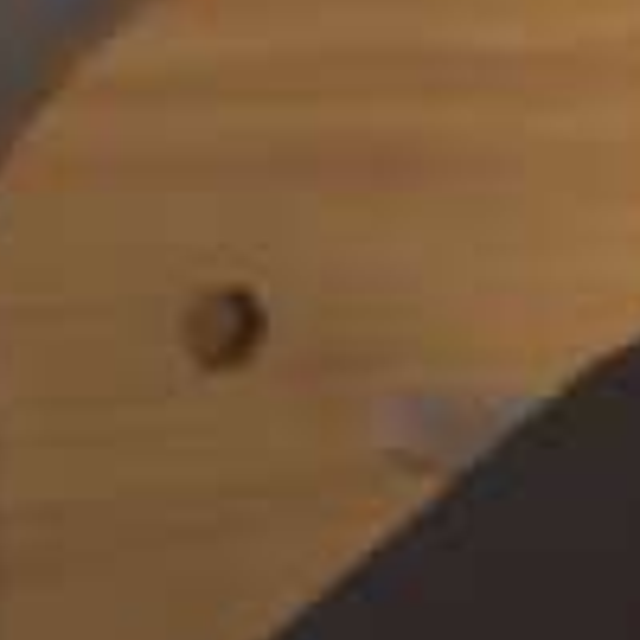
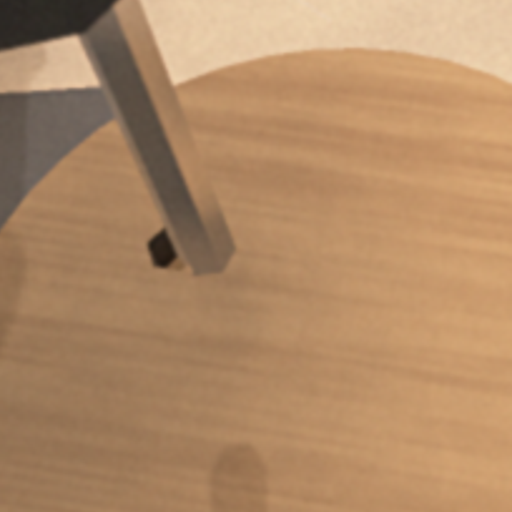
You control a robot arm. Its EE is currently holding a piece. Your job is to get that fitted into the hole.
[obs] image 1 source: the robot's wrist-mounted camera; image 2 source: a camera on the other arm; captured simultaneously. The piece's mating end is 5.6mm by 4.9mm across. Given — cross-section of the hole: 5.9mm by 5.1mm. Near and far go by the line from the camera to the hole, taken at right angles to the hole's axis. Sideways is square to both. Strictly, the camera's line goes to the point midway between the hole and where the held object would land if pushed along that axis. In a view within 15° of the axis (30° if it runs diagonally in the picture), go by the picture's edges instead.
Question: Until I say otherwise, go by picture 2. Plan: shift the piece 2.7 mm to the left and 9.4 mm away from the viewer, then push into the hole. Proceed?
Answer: No. Tilt the piece's back end 2.3° to the left, pivoting on its tip. Twist it 18.7° clockwise, as seen from its back end. Then make that move, and push it straight in.
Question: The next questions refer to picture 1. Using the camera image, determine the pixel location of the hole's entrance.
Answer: [224, 328]
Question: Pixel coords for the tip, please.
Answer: [411, 426]
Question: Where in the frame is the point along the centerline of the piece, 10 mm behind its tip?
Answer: [470, 436]
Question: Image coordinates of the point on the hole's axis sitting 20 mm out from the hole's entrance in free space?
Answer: [320, 356]
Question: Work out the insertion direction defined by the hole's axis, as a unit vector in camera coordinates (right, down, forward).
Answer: [-0.45, -0.04, 0.89]
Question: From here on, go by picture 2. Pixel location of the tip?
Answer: [208, 254]
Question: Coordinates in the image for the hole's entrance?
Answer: [173, 247]
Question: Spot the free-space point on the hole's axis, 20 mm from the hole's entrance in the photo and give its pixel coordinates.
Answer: [119, 150]
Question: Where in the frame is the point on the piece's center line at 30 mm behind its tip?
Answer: [129, 68]
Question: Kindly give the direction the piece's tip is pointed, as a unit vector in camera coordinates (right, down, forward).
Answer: [0.01, 0.42, 0.91]
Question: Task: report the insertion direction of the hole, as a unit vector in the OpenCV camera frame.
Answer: [0.03, 0.38, 0.92]
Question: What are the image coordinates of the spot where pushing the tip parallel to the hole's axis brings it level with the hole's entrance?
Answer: [234, 305]
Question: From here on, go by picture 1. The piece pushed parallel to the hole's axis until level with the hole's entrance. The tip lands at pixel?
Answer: [351, 406]
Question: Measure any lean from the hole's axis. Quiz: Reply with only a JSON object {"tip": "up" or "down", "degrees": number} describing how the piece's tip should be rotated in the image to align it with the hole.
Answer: {"tip": "up", "degrees": 3.0}
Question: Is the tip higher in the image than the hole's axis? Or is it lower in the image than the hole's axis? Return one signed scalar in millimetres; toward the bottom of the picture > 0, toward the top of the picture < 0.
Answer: 2.3
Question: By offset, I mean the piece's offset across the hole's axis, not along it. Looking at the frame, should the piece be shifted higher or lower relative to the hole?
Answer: Higher
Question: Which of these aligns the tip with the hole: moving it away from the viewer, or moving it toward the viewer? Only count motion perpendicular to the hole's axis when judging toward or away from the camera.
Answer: Toward
